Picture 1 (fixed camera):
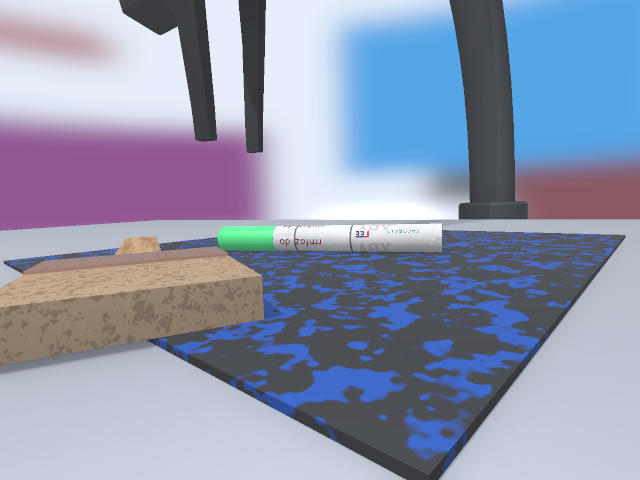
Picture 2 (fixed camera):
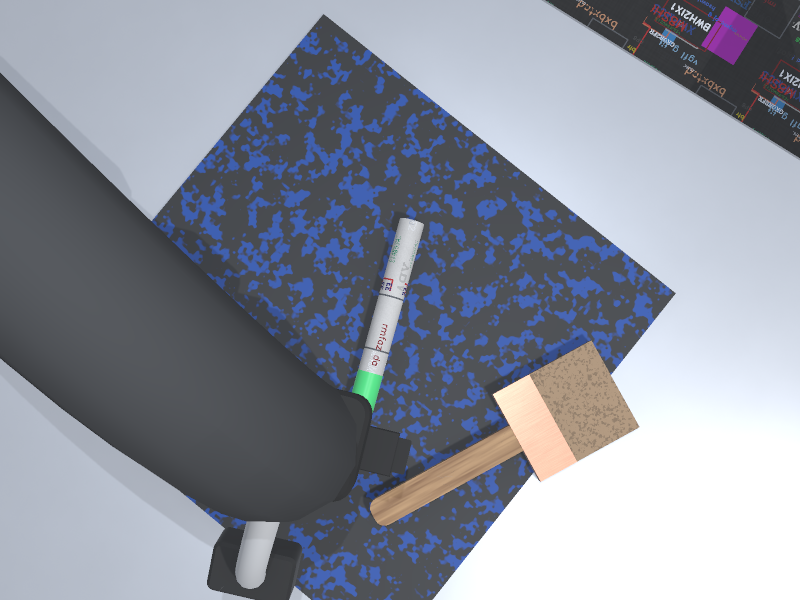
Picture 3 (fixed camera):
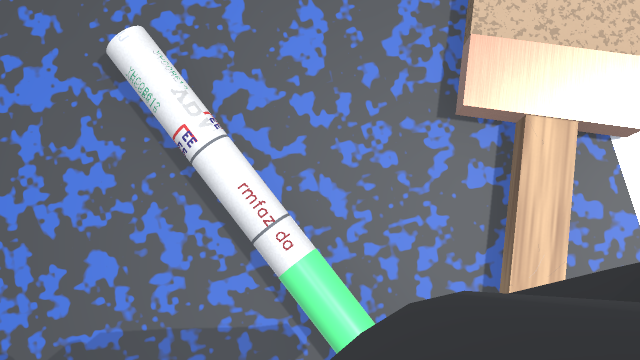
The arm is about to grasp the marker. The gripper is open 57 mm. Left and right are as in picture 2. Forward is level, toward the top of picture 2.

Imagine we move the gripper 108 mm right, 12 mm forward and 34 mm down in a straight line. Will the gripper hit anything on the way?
No.
